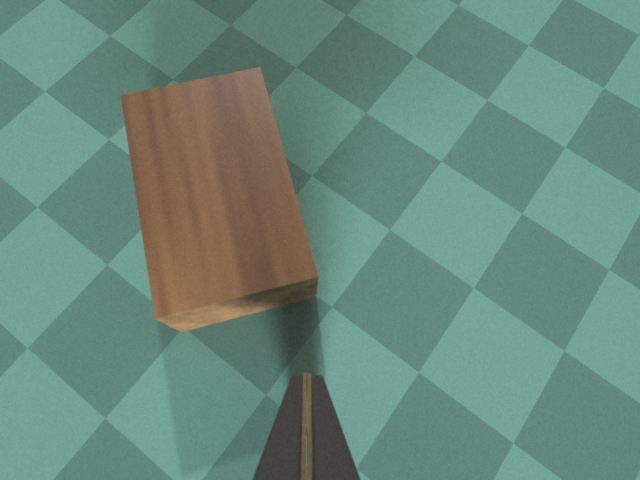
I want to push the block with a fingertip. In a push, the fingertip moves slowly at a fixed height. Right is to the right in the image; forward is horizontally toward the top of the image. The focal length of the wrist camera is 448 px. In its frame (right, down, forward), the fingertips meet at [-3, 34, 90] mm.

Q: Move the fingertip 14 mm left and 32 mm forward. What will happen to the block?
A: It slides along with almost no turn.

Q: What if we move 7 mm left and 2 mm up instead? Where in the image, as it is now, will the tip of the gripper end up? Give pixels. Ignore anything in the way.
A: [270, 408]

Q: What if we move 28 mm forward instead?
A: [308, 273]
